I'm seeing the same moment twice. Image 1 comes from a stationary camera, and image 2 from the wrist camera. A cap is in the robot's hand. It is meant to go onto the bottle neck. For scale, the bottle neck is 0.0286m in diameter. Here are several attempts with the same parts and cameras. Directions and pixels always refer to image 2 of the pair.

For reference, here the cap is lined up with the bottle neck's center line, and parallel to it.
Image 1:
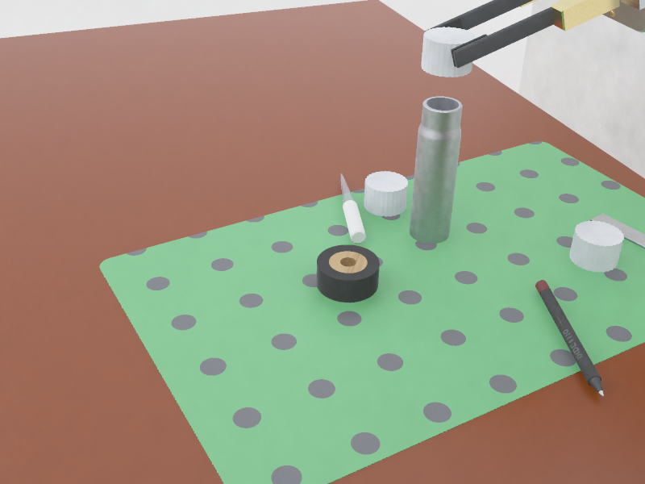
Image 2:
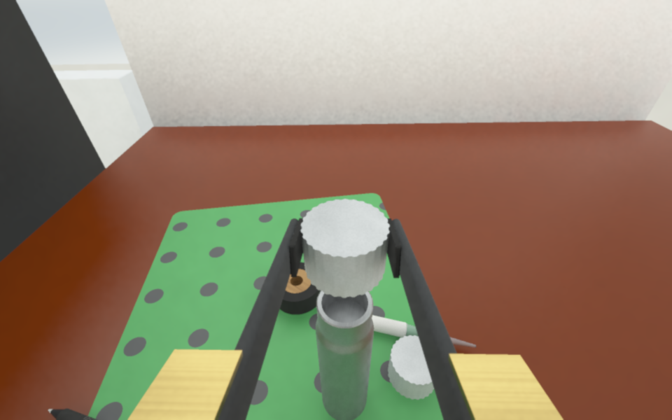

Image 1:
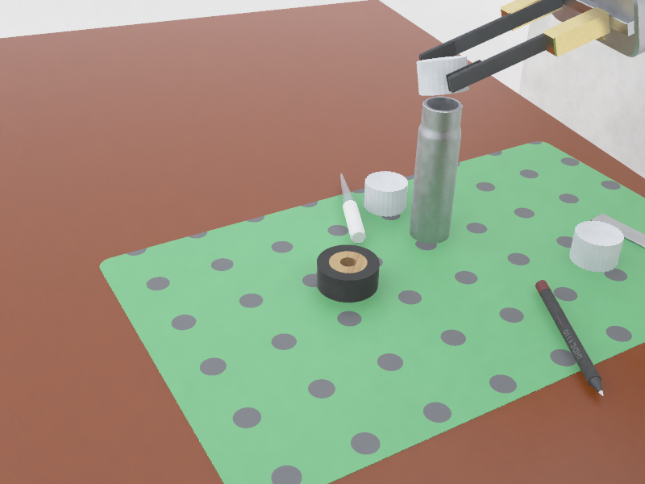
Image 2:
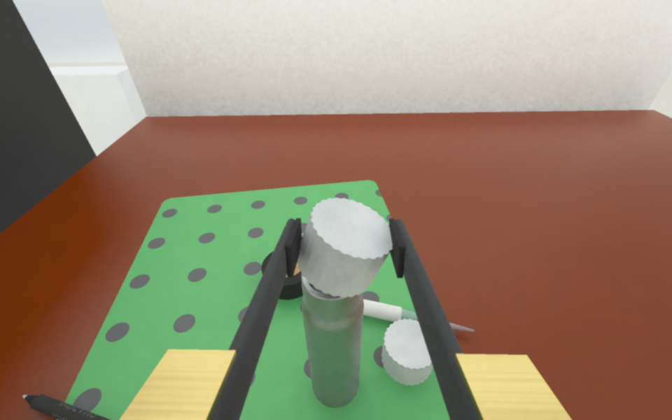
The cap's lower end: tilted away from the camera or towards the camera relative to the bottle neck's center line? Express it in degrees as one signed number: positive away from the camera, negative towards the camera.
0

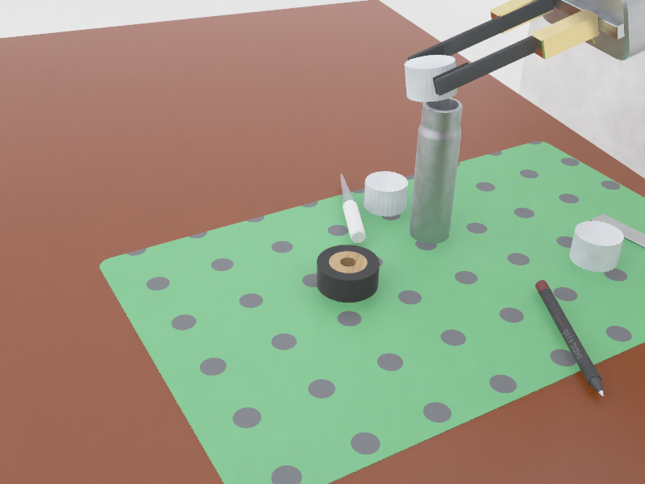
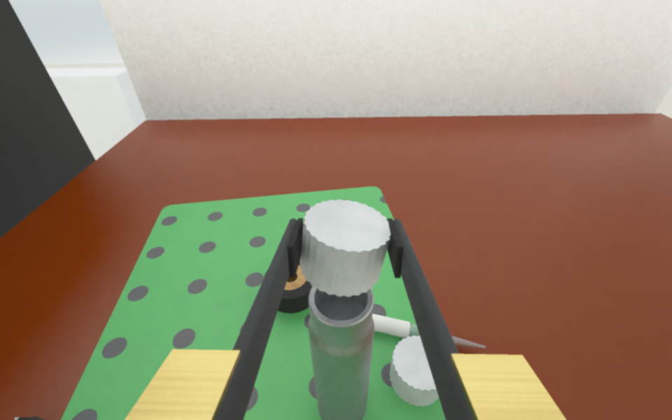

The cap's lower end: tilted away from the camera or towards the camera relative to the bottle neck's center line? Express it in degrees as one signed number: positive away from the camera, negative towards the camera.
-5
